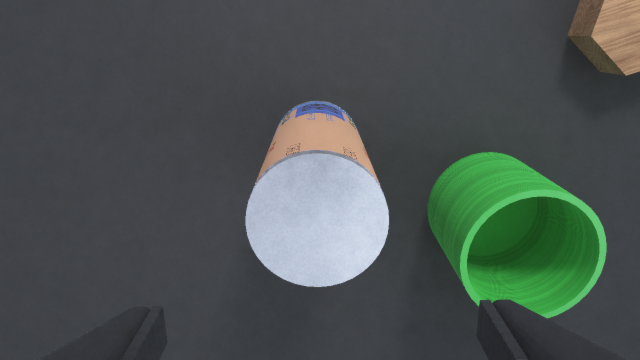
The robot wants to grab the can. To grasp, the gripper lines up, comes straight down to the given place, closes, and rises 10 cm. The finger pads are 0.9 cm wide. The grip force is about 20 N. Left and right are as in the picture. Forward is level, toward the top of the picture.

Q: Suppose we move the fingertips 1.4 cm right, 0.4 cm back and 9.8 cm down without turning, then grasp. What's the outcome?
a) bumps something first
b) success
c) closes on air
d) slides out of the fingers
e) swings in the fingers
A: a

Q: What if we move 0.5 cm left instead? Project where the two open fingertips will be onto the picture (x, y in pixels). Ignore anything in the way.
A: [142, 323] and [454, 317]

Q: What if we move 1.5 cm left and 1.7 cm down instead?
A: [125, 285] and [396, 279]

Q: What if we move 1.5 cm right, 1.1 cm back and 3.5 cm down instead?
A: [256, 288] and [487, 284]

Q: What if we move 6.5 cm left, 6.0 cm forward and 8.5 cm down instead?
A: [35, 35] and [230, 31]

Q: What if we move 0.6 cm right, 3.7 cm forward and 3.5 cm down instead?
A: [215, 125] and [472, 120]
